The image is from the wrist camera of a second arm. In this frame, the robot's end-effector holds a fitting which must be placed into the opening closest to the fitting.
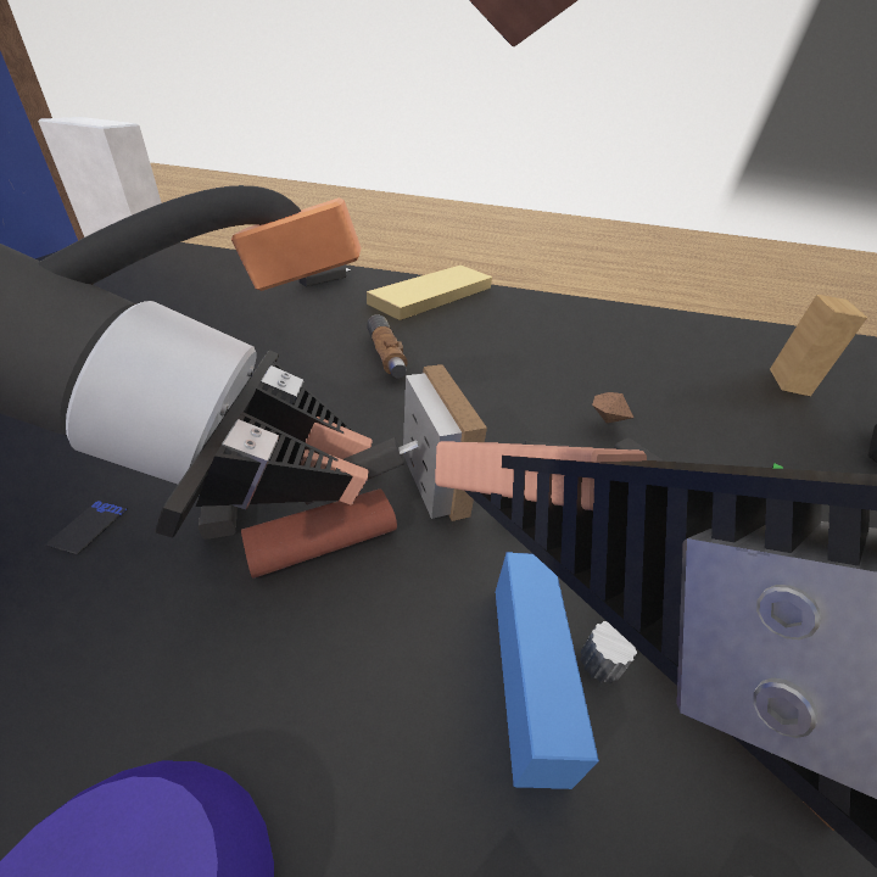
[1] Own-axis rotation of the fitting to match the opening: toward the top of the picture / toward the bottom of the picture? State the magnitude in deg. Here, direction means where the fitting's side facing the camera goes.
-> Hard to tell from this view: probably between 5 deg up and 34 deg down. I'd look again from closer, or from another side.
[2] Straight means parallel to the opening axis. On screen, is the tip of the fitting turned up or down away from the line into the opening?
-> up
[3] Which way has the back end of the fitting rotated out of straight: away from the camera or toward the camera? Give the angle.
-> Away from the camera, 19°
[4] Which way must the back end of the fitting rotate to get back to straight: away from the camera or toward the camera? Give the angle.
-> Toward the camera, 19°
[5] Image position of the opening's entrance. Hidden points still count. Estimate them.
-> [426, 441]
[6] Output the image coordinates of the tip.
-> [417, 443]
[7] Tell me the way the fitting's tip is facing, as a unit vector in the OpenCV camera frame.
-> [0.92, -0.39, 0.01]
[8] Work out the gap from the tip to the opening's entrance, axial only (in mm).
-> 4 mm
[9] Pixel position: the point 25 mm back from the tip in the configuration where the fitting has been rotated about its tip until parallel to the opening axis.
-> [365, 452]
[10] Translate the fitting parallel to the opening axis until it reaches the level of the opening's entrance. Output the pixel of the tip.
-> [425, 441]
